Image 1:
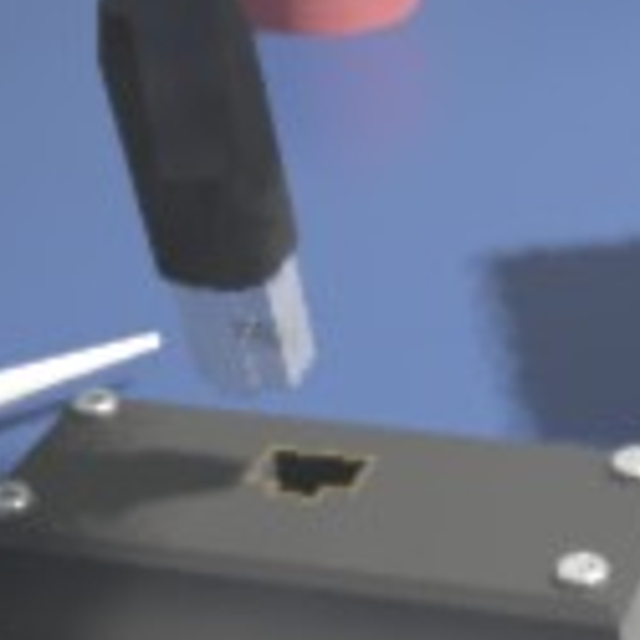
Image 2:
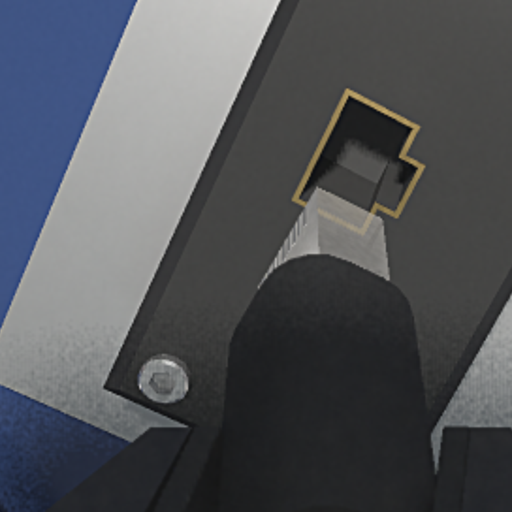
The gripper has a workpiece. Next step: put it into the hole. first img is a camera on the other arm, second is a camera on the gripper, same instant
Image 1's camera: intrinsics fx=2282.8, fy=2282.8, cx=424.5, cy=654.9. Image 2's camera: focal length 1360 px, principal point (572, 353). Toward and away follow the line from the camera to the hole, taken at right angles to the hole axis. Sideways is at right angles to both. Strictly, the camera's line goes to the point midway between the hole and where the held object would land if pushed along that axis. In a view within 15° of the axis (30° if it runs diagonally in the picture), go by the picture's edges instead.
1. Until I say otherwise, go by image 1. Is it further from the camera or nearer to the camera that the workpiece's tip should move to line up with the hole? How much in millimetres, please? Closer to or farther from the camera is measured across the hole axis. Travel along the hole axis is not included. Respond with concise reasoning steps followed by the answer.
Image 1: tip at (257, 368), hole at (311, 469)
Image 2: tip at (319, 252), hole at (355, 163)
Let g be the gap along the axis, d the offset away from image 1's camera, and s the offset to the right in image 1
s ≈ -4.7 mm
In image 1 it looks 11.8 mm out along the axis: 0.87 g + 0.5 d + 0.01 s = 11.8
In image 2 it looks 0.1 mm across the axis (right is positive): -0.93 d - 0.36 s = 0.1
Solving: g = 12.6 mm, d = 1.7 mm
Final answer: 1.7 mm nearer

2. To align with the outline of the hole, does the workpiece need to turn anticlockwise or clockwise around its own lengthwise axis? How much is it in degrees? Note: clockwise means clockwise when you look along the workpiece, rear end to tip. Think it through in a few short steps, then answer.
Across its tip, its midline runs from (210, 362) to (304, 373)
Matched to the hole, that would run from (209, 364) to (305, 371)
So it's rolled about 3° clockwise
Final answer: 3 degrees anticlockwise

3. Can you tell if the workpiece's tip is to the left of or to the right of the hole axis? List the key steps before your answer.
Tip at (257, 368), hole at (311, 469)
Gap along the axis ≈ 12.6 mm
Pushed straight in, it lands at (268, 467)
Its miss has a component of 41.6 px to the left
Scale that way ≈ 8.83 px/mm
Offset = 41.6 / 8.83 = 4.7 mm
Final answer: left

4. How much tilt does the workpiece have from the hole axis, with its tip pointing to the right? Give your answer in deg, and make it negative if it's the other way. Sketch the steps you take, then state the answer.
Tip at (257, 368)
20 mm back along its center line: (218, 216)
If it were straight, that would be at (236, 199)
The difference has a component of 19.8 px to the left
At about 9.54 px/mm, that's 19.8 / 9.54 = 2.1 mm
Its rear end leans asin(2.1 / 20) = 6° that way, so its tip points to the right
Final answer: 6

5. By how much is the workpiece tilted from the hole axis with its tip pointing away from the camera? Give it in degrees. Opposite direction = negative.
9

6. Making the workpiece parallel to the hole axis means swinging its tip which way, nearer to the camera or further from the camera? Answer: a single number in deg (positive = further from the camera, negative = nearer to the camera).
-9
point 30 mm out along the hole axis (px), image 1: (284, 224)
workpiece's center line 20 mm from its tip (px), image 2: (322, 366)
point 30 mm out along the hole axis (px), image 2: (308, 275)
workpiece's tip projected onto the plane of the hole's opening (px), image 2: (338, 208)

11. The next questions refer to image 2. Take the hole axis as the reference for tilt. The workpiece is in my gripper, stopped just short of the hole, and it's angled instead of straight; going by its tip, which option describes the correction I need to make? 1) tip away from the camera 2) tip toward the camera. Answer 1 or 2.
1

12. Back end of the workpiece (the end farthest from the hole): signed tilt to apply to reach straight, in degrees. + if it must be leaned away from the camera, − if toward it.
-2°
